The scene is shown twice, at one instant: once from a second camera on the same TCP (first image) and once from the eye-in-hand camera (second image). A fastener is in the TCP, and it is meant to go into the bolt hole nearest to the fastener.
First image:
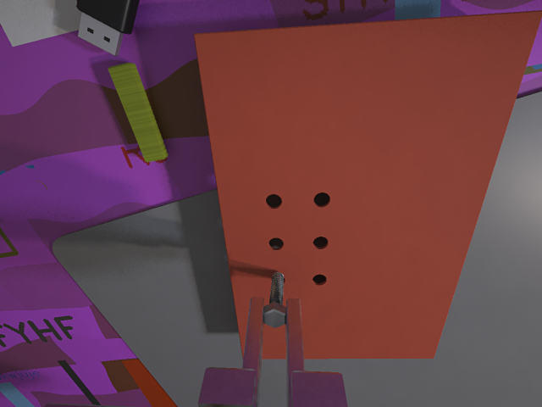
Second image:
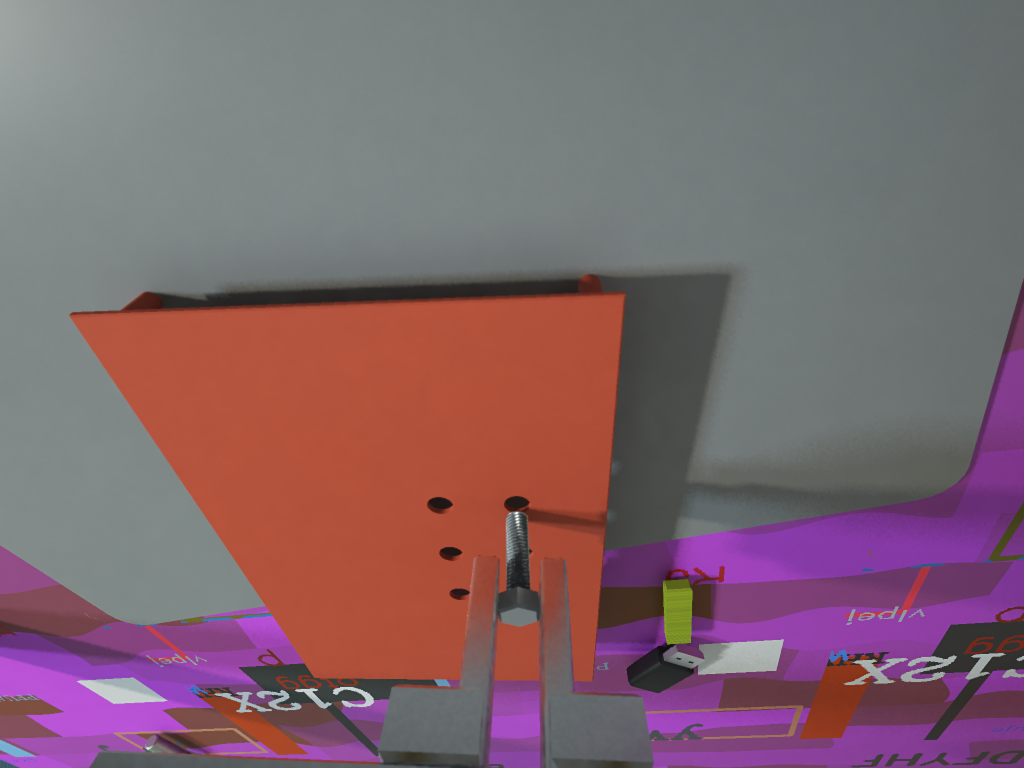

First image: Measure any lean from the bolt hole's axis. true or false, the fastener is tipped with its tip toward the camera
false

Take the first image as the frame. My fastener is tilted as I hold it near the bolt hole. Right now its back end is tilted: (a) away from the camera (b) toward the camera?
b

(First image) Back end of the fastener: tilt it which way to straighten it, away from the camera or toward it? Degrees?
Away from the camera, 2.3°

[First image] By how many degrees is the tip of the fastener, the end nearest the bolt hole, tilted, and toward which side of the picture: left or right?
2.5° to the right

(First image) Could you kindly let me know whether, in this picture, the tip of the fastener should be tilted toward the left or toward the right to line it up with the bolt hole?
The tip should be tilted toward the left.

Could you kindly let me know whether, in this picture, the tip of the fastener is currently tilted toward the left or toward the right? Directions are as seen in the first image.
The tip is tilted toward the right.

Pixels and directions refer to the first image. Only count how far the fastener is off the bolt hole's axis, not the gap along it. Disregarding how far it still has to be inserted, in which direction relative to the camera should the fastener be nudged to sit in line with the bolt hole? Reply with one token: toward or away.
away
